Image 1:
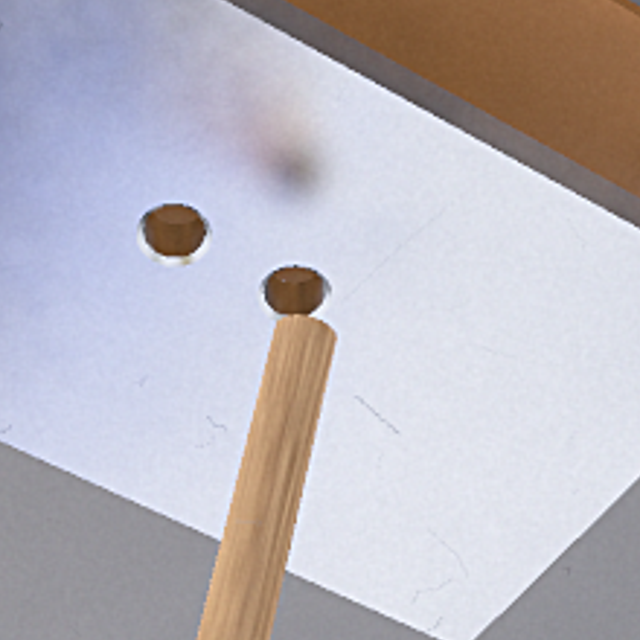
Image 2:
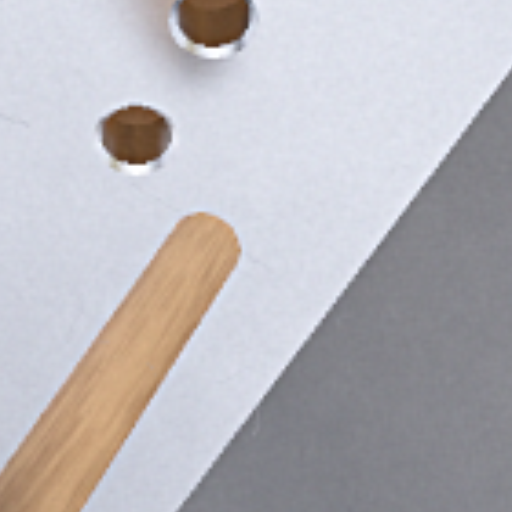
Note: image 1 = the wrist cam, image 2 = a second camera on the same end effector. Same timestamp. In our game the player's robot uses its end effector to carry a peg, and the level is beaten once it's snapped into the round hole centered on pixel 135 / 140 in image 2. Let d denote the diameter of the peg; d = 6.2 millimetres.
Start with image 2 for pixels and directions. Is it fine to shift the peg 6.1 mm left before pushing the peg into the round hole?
Not yet. Tilt the peg's tail end 18.0° right and 11.0° farther from the camera, pivoting on its tip. Then make that move, and push it straight in.
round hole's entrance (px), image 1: (294, 296)
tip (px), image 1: (305, 334)
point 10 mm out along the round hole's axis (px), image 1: (296, 353)
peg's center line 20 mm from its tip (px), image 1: (263, 510)
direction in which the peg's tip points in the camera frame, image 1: [0.23, -0.81, 0.53]
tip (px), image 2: (205, 245)
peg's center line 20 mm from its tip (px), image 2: (130, 358)
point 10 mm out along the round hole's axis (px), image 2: (134, 206)
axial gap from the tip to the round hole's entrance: 14.8 mm
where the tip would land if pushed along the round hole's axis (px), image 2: (202, 144)
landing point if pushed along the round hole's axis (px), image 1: (303, 248)
